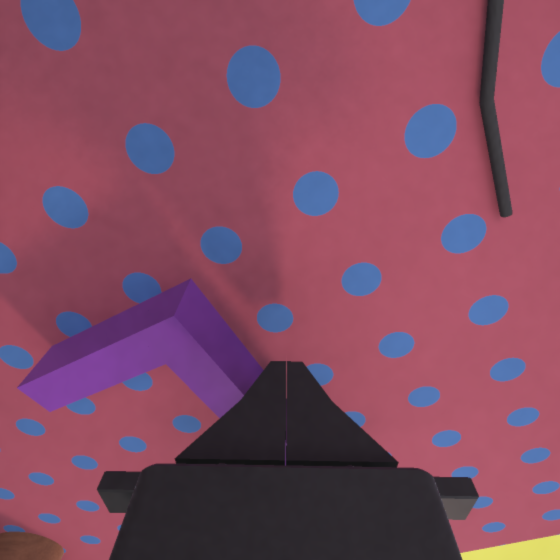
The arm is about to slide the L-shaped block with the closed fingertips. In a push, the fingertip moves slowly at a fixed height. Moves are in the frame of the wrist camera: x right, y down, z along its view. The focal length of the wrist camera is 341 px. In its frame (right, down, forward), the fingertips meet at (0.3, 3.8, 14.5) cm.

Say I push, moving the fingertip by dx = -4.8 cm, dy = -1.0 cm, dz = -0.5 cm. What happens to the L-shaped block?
It slides, and turns counterclockwise by about 15° (seen from above).

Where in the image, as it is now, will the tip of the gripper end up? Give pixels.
(169, 348)

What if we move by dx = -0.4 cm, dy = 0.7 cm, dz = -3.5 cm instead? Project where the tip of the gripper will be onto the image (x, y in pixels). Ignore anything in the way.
(274, 419)

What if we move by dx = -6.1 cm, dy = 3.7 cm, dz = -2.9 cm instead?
(107, 501)

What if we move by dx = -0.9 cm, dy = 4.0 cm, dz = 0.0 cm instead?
(264, 462)

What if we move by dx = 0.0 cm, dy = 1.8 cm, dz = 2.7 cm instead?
(285, 390)

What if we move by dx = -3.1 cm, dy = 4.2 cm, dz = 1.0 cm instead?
(218, 455)
